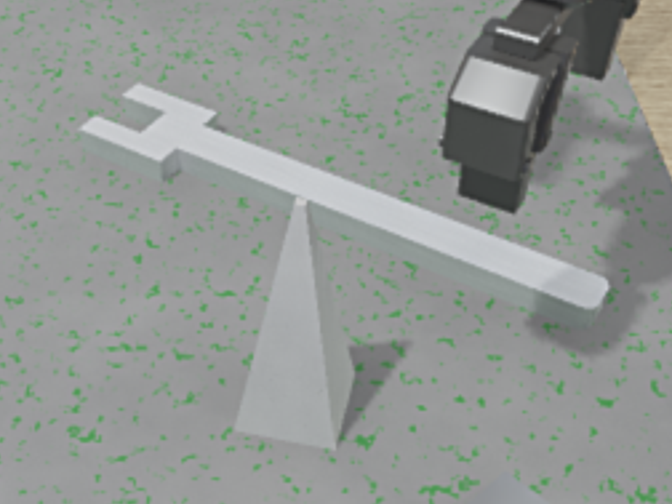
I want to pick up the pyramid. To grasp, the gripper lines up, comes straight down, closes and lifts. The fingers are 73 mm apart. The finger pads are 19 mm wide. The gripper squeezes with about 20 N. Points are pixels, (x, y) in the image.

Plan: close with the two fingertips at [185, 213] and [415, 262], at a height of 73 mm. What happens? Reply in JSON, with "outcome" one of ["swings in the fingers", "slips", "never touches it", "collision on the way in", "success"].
{"outcome": "success"}
